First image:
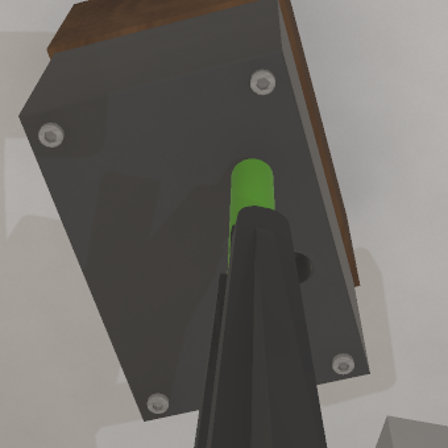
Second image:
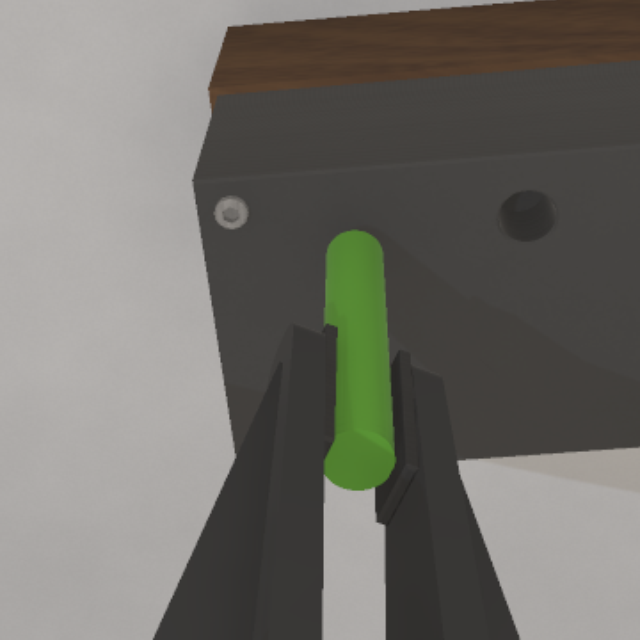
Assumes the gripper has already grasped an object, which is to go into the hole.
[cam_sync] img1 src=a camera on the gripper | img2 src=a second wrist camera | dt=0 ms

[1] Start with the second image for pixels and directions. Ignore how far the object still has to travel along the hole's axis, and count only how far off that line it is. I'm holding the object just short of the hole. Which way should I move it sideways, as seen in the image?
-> Right.
